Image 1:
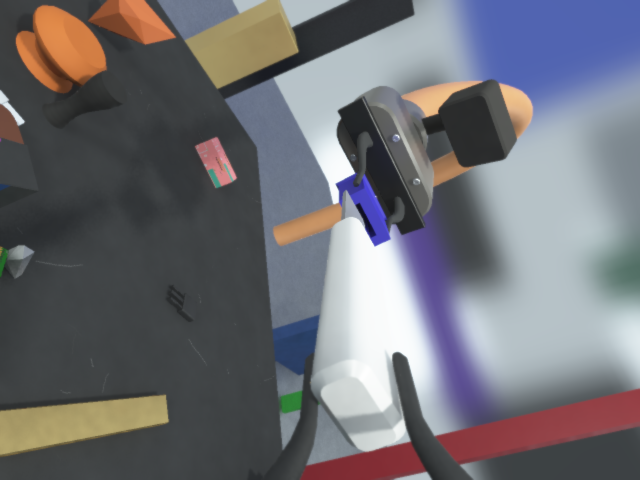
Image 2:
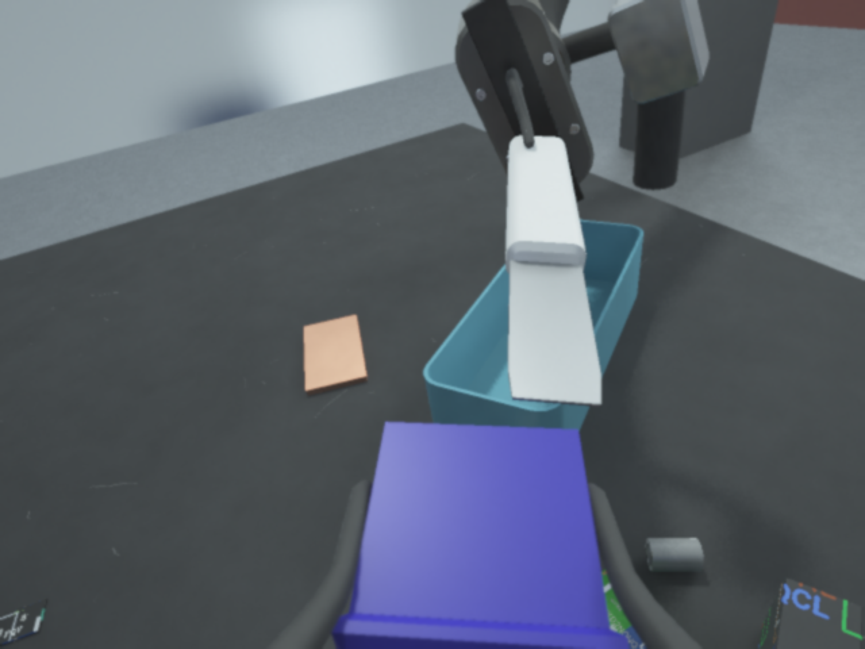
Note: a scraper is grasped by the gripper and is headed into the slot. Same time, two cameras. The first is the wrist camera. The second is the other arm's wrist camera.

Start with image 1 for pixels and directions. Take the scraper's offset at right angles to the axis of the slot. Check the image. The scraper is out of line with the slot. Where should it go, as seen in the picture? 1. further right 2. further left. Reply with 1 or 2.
1
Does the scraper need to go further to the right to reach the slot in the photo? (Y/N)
Y
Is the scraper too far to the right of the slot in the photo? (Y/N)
N
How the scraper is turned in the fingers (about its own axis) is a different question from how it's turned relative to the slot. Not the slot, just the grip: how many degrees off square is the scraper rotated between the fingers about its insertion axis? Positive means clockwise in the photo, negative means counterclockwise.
-29°
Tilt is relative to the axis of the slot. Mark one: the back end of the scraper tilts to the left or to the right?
left
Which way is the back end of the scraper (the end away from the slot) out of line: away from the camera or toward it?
Toward it
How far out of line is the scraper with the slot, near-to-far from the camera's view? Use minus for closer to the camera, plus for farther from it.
-14.5 mm
